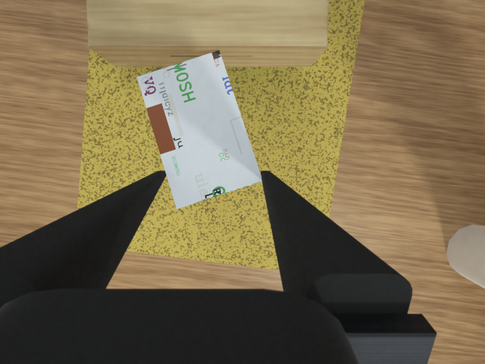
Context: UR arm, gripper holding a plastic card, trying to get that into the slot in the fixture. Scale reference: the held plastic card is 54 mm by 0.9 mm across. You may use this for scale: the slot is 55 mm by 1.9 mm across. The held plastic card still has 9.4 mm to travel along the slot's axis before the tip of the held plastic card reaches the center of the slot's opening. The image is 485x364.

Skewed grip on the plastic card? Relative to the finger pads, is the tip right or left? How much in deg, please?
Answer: left, 17.9°
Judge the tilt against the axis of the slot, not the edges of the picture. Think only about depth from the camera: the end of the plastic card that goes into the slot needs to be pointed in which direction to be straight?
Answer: Toward the camera
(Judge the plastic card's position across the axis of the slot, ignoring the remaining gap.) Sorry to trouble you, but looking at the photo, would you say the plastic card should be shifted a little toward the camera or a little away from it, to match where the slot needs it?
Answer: away
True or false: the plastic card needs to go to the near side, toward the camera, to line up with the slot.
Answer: False
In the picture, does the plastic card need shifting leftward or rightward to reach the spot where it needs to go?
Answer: It needs shifting rightward.
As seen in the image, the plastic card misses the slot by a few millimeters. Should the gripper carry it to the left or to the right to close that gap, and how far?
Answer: To the right, 21.1 mm
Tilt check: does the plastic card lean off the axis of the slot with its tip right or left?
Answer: left
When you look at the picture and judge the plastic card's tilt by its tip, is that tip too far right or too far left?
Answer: The tip is too far left.
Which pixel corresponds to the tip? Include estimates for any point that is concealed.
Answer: (178, 63)
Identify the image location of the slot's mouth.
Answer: (210, 56)
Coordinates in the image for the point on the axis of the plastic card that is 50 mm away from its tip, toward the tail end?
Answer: (201, 138)
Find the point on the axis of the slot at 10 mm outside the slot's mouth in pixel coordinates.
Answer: (211, 71)
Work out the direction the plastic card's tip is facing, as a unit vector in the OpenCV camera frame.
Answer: [-0.31, -0.95, 0.09]
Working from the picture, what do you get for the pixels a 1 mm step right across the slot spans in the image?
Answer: 1.5
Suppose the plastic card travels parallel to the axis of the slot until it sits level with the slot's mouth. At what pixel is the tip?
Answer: (177, 48)
